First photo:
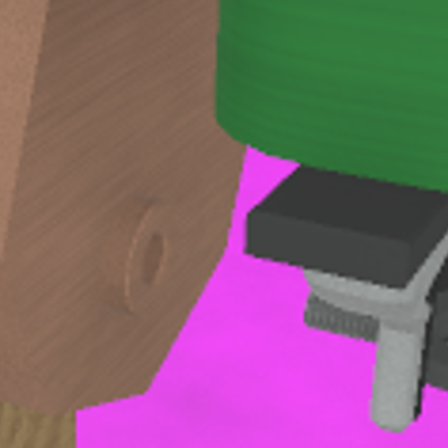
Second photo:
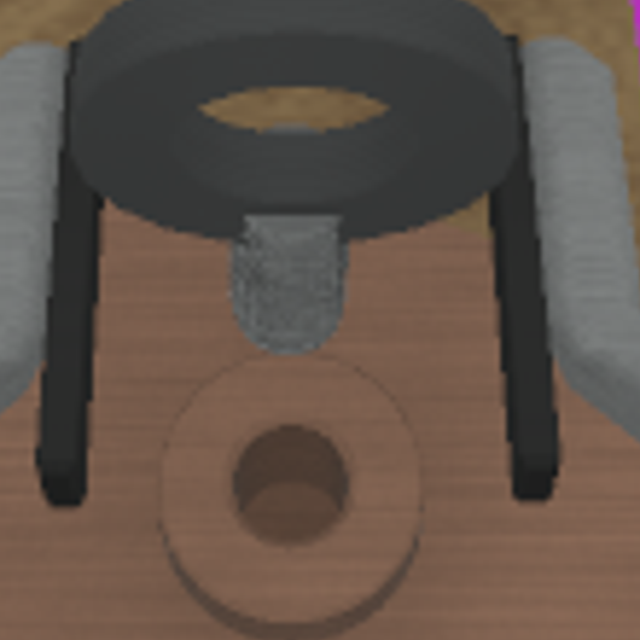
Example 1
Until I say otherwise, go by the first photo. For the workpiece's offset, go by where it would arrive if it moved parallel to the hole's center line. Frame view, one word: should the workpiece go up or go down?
up
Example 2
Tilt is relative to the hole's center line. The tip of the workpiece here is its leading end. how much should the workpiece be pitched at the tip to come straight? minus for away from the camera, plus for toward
+2°
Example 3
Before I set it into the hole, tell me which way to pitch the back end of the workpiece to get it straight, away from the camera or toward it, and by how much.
Away from the camera by 2°
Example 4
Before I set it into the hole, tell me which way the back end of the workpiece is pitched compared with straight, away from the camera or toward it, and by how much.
Toward the camera by 2°
